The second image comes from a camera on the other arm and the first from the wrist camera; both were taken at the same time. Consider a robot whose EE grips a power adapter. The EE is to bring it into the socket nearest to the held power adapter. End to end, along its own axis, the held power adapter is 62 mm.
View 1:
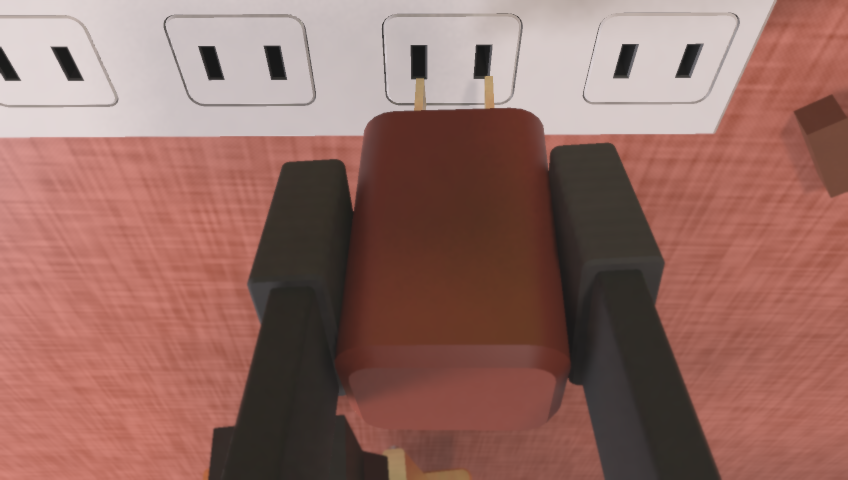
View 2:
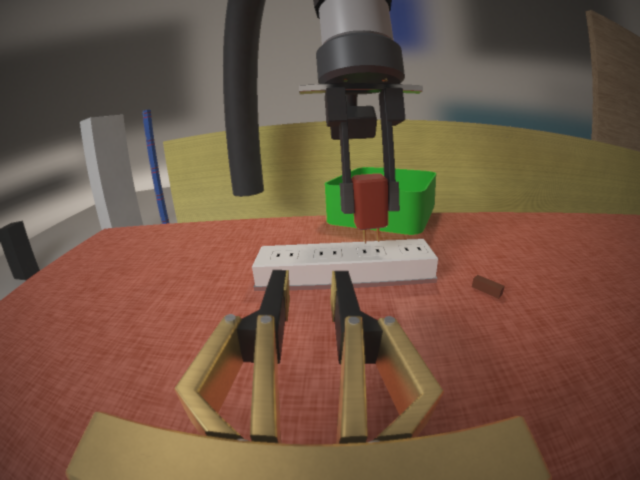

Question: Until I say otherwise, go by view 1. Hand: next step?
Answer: Swing the power adapter's tail end 3 deg to the right, pivoting on its tip. Twist it 4 deg clockwise, as seen from its tail end. Move the power adapter 0.7 mm further from the camera. Then slide it straight in.
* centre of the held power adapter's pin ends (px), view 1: (454, 89)
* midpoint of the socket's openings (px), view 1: (450, 62)
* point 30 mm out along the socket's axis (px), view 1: (457, 168)
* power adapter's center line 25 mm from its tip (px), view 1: (454, 188)
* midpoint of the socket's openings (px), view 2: (371, 251)
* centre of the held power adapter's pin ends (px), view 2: (371, 241)
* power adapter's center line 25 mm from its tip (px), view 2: (370, 216)
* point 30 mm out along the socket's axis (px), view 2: (371, 221)
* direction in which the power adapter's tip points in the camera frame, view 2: [0.11, 0.90, 0.43]
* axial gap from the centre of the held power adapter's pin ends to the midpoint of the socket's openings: 9.4 mm
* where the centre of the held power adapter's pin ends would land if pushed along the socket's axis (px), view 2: (371, 250)
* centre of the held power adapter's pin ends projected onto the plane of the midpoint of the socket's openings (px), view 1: (452, 59)
